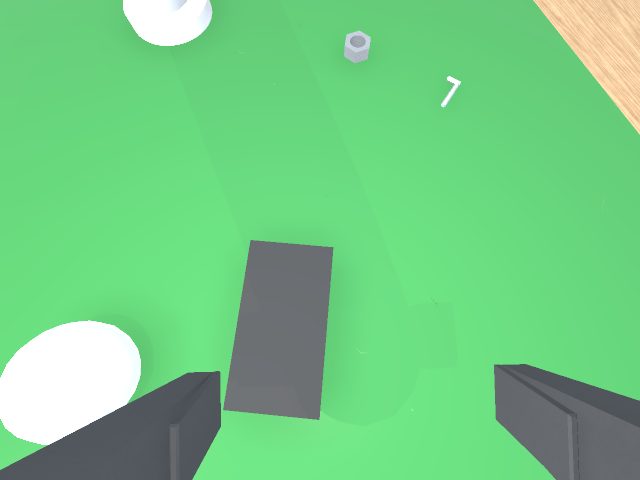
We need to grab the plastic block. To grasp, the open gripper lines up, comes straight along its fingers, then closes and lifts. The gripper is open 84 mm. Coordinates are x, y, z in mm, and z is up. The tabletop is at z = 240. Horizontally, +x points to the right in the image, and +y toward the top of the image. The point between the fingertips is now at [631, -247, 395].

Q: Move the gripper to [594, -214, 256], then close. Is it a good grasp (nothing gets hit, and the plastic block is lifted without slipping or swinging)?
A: Yes.
